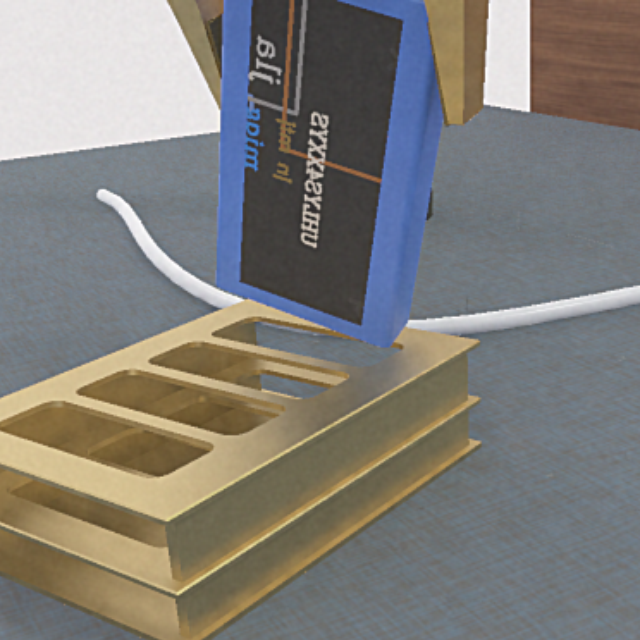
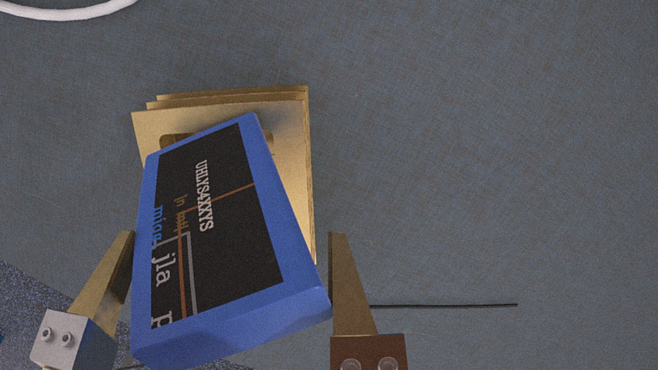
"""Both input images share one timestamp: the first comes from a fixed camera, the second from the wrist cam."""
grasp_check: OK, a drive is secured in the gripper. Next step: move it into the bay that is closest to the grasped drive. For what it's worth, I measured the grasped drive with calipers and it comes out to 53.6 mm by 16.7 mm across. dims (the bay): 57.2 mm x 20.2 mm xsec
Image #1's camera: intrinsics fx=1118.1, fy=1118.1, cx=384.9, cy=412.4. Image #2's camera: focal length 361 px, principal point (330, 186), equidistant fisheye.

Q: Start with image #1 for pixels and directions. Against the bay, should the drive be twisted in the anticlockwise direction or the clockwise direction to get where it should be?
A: clockwise
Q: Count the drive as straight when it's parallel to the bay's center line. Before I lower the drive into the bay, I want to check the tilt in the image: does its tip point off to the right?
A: No
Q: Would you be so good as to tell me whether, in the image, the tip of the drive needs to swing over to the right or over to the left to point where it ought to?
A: It needs to swing 8° over to the right.
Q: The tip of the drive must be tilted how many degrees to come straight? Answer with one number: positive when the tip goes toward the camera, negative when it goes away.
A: +20°
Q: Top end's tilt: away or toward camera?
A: toward
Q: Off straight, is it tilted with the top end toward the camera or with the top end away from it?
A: Top toward
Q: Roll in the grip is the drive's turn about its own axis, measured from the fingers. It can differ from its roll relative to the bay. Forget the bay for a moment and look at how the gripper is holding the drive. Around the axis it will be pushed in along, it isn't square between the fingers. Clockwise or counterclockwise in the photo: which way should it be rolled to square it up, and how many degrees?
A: clockwise, 11 degrees
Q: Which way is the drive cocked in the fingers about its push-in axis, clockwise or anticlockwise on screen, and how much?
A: anticlockwise, 11°
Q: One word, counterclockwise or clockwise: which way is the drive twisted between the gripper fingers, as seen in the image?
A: counterclockwise
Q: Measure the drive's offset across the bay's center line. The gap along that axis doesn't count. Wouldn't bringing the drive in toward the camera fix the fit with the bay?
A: Yes
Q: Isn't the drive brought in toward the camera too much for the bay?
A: No
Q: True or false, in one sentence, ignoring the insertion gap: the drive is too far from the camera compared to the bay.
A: True, it is too far from the camera.
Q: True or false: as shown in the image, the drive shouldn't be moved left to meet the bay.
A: False
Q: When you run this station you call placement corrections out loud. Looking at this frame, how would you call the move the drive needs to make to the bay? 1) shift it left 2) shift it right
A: 1
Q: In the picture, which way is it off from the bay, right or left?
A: right
